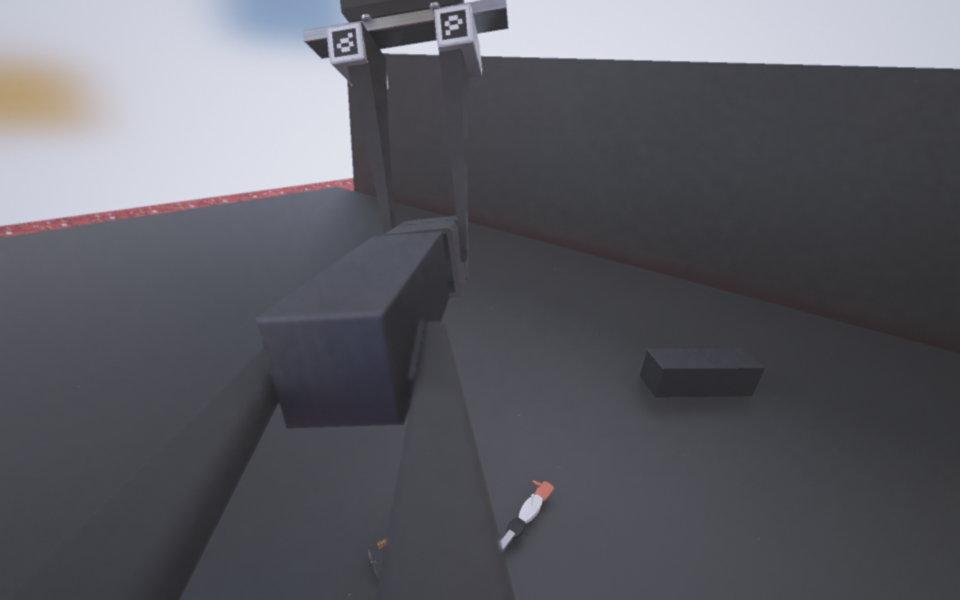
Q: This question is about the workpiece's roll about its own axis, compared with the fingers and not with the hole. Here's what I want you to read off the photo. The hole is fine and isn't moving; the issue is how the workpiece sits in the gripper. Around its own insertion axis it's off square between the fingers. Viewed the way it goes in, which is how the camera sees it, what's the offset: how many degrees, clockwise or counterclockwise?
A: 5 degrees counterclockwise
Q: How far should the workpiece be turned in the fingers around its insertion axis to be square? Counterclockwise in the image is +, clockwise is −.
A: -5°
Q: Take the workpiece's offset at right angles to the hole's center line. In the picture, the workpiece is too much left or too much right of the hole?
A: Too much right
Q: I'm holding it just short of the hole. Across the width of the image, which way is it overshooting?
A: To the right.
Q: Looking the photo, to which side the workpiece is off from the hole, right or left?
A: Right
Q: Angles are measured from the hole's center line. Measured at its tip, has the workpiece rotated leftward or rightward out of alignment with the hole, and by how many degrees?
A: Leftward, 2°
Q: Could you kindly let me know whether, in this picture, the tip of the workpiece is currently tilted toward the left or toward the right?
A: The tip is tilted toward the left.
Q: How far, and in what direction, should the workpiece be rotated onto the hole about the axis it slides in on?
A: 2 degrees counterclockwise
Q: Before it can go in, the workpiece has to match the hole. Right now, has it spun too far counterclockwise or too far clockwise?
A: clockwise
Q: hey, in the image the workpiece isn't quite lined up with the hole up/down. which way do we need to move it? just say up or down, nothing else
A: down
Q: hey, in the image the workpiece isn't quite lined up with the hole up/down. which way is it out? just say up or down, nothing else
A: up
